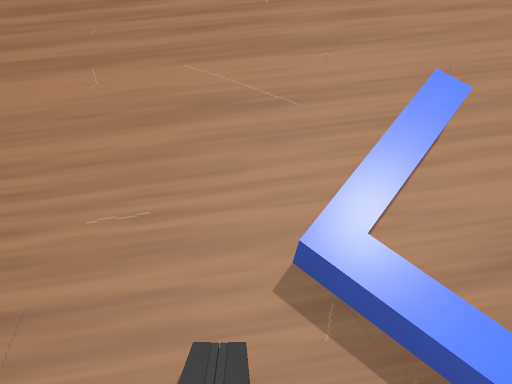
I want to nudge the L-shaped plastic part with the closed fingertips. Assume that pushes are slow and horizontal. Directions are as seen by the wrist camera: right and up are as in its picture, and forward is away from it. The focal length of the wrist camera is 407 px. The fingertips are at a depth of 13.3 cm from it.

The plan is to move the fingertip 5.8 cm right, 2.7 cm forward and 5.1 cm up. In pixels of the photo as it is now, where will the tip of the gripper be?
[373, 208]

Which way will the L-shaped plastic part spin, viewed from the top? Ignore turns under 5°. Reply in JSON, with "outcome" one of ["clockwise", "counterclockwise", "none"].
{"outcome": "clockwise"}
